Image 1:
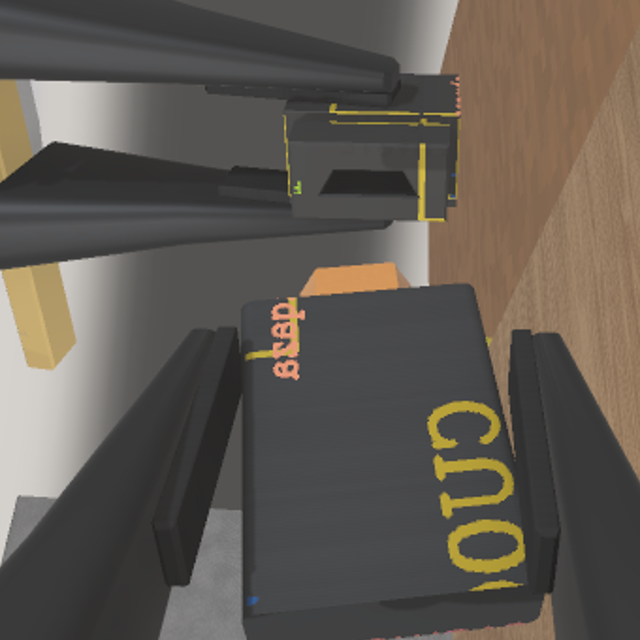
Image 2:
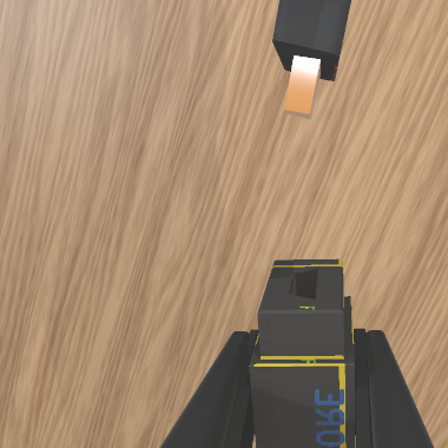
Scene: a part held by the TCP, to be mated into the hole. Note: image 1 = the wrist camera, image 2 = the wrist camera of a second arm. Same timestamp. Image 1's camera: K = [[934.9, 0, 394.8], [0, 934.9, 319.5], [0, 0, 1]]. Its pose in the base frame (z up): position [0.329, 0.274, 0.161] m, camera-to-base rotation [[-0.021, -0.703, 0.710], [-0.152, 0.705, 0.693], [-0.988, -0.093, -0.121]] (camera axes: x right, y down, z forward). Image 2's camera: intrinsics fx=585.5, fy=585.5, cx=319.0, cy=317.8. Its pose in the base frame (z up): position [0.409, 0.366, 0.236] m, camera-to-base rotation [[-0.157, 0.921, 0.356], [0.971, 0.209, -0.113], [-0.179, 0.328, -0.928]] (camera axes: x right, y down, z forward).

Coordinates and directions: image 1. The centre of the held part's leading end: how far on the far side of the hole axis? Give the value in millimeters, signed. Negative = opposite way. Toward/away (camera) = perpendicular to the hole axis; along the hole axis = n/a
0.0
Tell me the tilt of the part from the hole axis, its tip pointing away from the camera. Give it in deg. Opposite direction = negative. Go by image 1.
-12
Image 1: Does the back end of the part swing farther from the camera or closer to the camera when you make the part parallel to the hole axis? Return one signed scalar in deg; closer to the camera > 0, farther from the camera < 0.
12
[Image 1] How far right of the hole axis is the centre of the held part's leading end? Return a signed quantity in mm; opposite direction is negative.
0.0
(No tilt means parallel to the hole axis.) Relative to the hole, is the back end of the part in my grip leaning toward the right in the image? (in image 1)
Yes
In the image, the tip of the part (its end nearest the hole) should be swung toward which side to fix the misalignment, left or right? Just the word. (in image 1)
right
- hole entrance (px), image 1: (368, 183)
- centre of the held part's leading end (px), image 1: (354, 275)
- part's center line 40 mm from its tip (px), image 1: (392, 587)
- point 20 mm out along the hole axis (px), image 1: (357, 256)
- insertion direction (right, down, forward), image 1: [0.04, -0.56, 0.83]
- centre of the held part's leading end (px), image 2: (298, 114)
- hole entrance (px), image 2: (304, 281)
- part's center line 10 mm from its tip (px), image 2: (313, 36)
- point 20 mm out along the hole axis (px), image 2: (299, 148)
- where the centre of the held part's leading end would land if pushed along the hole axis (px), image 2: (304, 281)
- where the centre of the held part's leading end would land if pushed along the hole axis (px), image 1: (368, 183)
